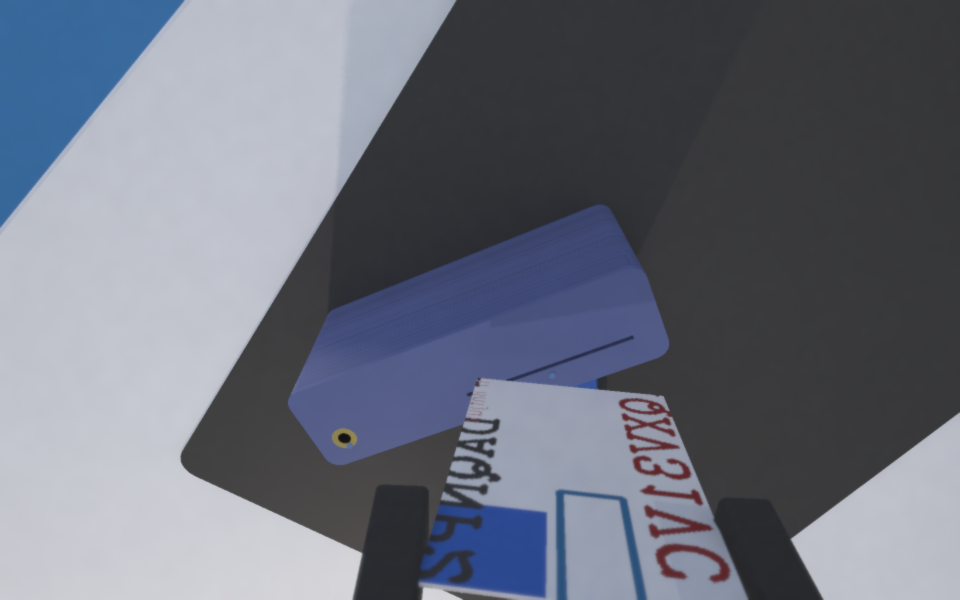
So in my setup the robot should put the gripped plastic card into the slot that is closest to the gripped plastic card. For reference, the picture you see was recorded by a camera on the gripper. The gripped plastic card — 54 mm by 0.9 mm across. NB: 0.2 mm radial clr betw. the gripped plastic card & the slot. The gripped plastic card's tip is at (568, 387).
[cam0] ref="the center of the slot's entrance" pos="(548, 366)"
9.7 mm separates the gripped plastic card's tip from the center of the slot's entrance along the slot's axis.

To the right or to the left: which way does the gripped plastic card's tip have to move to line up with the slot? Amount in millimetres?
Left, 5 mm
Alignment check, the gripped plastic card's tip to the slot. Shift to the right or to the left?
Left
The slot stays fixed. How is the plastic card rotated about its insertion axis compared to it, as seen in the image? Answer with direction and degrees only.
clockwise 26 degrees
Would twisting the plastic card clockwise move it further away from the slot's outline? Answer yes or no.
Yes
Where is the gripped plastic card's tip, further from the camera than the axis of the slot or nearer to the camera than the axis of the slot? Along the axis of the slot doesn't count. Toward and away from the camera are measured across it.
Further
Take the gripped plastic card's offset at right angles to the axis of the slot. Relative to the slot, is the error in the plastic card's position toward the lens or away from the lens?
Away from the lens
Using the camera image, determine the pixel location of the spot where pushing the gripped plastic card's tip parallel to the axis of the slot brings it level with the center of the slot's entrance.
(565, 369)
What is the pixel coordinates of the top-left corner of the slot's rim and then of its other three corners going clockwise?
(469, 392), (629, 336), (630, 339), (470, 395)
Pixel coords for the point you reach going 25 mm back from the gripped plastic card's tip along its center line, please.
(571, 427)
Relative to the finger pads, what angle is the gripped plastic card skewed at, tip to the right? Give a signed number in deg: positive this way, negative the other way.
7
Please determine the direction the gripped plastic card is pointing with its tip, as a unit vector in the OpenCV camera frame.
[0.11, -0.27, 0.96]
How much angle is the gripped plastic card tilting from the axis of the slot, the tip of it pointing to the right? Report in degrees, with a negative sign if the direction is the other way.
3
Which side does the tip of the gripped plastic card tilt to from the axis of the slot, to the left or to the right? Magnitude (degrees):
Right, 3°
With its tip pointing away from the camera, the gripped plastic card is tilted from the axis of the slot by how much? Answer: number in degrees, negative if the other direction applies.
13
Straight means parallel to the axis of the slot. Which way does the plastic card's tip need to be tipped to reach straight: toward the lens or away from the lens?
Toward the lens, by 13°.
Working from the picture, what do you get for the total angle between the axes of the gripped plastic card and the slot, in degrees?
14°
